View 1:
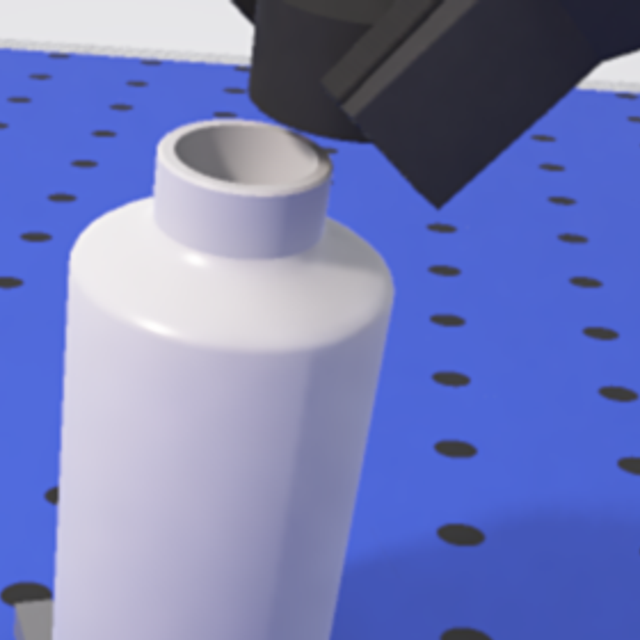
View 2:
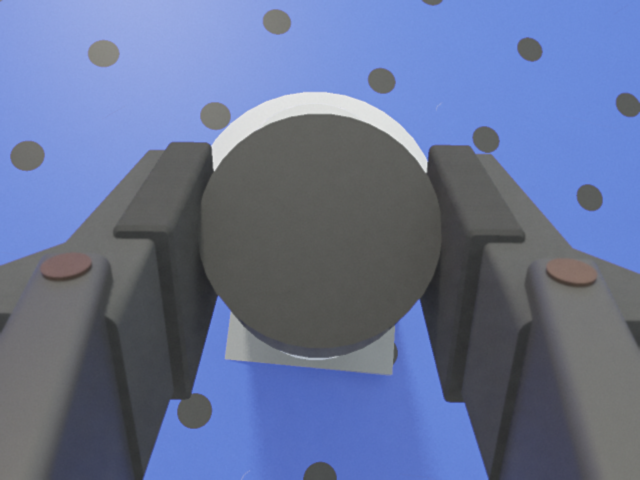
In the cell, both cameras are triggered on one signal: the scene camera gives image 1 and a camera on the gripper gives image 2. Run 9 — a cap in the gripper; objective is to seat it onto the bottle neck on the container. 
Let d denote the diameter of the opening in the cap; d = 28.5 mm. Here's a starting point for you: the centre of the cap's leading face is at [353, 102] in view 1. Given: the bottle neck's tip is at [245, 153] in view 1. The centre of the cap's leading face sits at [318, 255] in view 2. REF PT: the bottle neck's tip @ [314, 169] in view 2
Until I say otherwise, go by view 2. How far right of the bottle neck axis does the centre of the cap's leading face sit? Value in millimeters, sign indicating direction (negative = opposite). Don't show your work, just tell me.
0.6
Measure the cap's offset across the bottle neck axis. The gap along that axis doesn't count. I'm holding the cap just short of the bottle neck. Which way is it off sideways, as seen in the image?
Right.
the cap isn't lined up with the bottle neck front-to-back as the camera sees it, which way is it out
forward, toward the camera
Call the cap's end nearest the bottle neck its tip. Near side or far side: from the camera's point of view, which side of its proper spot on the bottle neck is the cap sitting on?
Near side
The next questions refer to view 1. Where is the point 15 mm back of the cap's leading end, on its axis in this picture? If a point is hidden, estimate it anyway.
[368, 4]
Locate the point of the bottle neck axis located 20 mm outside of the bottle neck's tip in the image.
[260, 24]
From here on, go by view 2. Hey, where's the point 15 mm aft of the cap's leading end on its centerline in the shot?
[319, 229]
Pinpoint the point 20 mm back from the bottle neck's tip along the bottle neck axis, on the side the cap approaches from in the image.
[313, 120]
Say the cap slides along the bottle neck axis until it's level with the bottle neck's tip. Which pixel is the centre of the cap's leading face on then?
[318, 264]
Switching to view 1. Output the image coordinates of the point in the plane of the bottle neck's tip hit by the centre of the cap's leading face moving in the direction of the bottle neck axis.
[347, 144]
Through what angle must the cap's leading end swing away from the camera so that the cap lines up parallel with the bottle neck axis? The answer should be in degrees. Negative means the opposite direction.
1
